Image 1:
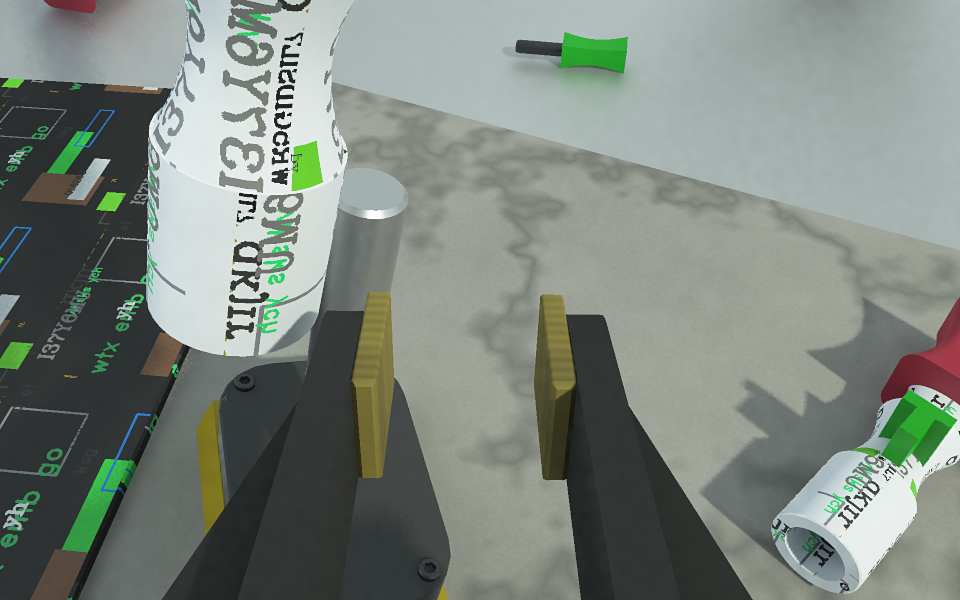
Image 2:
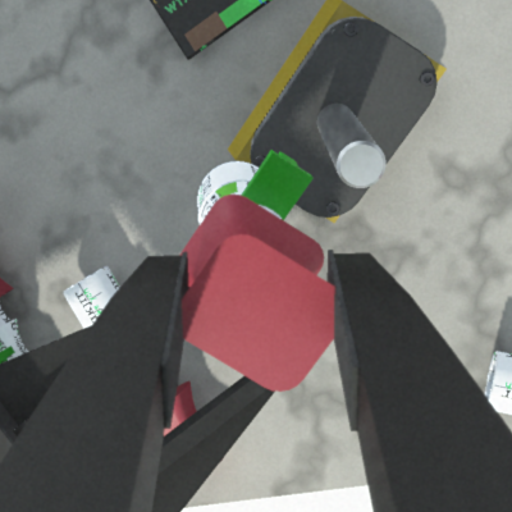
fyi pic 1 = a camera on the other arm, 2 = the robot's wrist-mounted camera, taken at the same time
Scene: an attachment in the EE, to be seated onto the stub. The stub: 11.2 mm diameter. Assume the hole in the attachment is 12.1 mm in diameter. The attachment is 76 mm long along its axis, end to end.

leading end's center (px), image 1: (235, 299)
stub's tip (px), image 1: (369, 188)
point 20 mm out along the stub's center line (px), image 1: (390, 54)
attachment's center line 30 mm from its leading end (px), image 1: (262, 41)
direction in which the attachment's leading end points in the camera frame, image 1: [-0.26, 0.74, 0.62]
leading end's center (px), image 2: (236, 199)
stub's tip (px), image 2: (361, 165)
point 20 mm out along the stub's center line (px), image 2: (372, 184)
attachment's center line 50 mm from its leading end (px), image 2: (250, 263)
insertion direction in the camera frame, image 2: [0.12, -0.28, 0.95]
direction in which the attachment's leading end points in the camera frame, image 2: [0.06, -0.28, 0.96]
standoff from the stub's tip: 1.8 mm
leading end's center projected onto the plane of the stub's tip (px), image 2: (236, 197)
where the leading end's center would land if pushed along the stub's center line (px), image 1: (235, 310)
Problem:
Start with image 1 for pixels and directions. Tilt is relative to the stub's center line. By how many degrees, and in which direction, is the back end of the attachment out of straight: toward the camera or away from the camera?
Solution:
2.7°, away from the camera
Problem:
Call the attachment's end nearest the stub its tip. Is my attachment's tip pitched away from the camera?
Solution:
No.
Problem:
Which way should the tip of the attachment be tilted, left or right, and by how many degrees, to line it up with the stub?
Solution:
Right, 2.8 degrees
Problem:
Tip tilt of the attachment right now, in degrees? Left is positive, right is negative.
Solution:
+2.8°
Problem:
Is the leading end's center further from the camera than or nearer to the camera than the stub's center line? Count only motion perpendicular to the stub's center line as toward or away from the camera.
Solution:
nearer
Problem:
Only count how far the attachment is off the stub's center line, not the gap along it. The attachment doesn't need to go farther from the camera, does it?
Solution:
Yes, it does.
